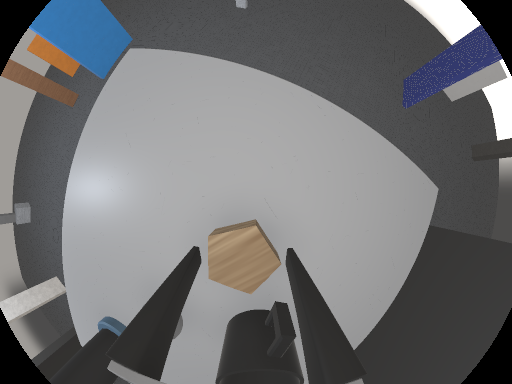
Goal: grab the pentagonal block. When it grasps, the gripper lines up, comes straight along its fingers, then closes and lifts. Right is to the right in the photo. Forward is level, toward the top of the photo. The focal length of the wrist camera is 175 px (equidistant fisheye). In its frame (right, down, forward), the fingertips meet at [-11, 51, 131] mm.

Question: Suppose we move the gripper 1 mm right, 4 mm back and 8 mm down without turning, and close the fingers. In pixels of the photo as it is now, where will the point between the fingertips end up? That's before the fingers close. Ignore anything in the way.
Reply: [244, 257]

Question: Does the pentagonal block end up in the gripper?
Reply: Yes.

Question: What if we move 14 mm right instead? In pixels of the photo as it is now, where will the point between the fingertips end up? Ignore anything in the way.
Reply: [259, 256]

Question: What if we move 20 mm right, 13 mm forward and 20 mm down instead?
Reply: [267, 233]
